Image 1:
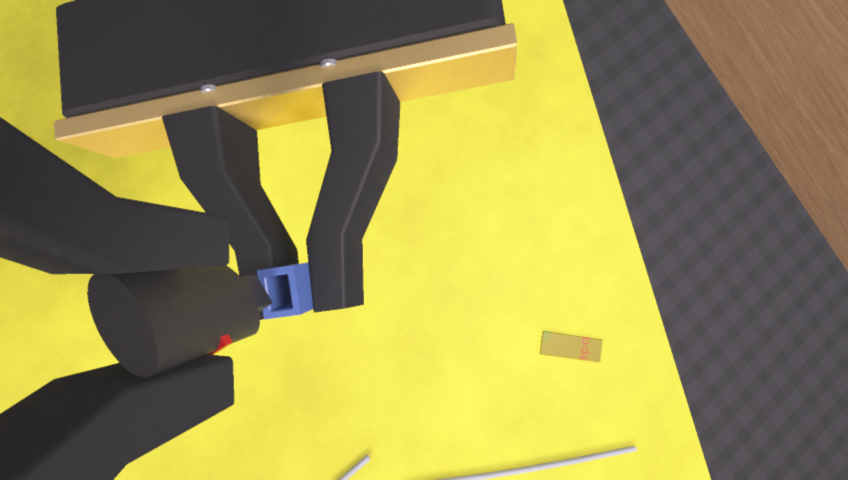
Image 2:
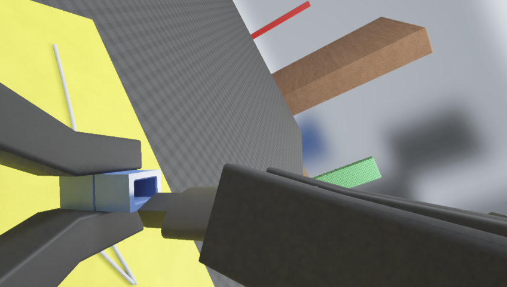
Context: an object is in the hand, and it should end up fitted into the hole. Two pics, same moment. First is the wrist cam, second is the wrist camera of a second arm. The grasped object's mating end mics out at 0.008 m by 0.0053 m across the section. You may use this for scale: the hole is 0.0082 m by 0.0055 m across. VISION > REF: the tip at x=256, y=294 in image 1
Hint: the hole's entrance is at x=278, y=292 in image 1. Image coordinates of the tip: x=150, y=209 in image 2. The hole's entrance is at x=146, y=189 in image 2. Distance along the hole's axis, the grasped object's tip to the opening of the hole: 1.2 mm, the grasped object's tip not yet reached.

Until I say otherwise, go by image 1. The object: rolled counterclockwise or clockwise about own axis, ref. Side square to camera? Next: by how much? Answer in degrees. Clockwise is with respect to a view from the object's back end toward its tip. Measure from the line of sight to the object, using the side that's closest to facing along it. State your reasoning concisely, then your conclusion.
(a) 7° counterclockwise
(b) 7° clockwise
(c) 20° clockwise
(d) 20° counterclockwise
Across its tip, its midline runs from x=247, y=280 to x=264, y=308
Square to the camera, that would run from x=252, y=278 to x=259, y=310
So it's rolled about 20° counterclockwise
Answer: d

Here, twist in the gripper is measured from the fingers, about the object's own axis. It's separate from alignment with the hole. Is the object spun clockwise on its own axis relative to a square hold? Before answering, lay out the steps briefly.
Across its tip, its midline runs from x=247, y=280 to x=264, y=308
Square in the fingers, that would run from x=255, y=277 to x=256, y=311
So it's rolled about 30° counterclockwise
Answer: no

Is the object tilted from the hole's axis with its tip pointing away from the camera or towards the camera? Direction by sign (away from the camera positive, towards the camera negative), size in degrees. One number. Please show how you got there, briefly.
If it were straight, the object would be seen about 29° from end-on
It's seen about 27° from end-on
Its back end leans 29 - 27 = 2° towards the camera, so its tip points away from the camera
Answer: +2

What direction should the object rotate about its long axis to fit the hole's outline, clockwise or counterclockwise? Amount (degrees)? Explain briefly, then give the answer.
Across its tip, its midline runs from x=247, y=280 to x=264, y=308
Matched to the hole, that would run from x=253, y=277 to x=258, y=311
So it's rolled about 24° counterclockwise
Answer: clockwise, 24°

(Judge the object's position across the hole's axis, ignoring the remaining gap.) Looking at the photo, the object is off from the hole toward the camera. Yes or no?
No

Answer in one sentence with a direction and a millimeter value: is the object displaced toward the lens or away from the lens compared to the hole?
It is displaced 5.0 mm away from the lens.

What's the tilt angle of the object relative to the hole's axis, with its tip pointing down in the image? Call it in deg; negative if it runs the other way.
+1
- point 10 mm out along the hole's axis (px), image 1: x=258, y=298
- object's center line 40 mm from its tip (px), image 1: x=131, y=322
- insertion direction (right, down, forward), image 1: [0.14, -0.02, 0.99]
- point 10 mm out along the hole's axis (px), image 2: x=179, y=190
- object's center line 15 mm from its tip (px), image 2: x=200, y=211
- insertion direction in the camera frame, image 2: [-0.94, 0.03, 0.33]
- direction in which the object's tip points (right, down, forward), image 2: [-0.94, 0.06, 0.35]
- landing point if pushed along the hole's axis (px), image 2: x=146, y=209
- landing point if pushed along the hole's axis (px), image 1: x=258, y=293
